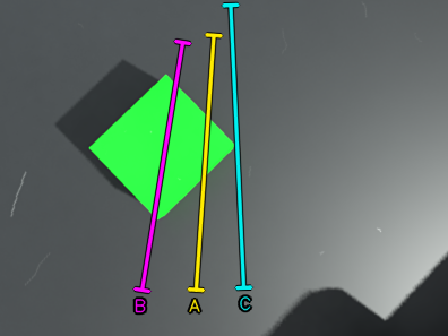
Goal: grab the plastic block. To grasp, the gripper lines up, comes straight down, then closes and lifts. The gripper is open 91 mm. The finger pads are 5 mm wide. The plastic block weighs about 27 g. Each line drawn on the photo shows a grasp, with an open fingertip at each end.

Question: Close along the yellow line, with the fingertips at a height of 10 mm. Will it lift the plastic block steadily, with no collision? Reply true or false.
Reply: false
